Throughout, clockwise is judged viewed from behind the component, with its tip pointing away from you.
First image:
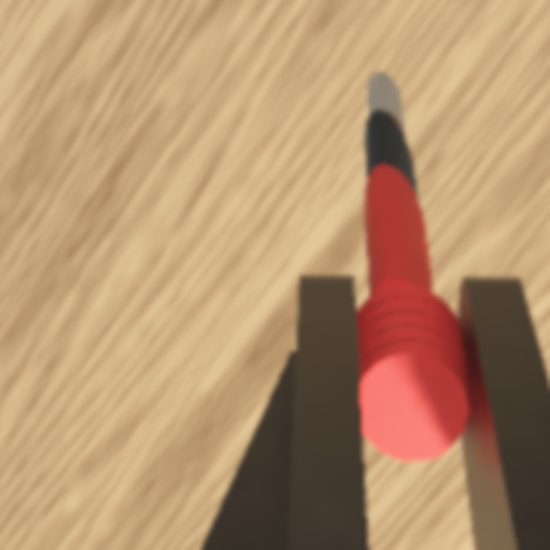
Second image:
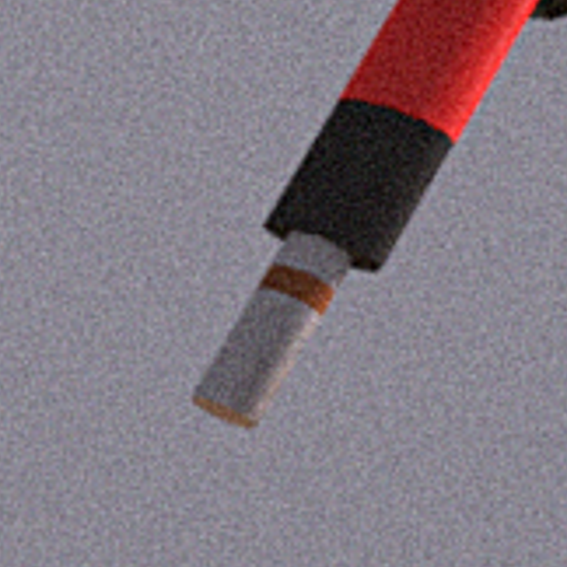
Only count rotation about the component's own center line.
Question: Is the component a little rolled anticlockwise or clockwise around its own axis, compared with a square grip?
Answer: anticlockwise

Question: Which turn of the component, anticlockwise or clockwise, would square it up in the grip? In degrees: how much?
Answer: clockwise, 15 deg
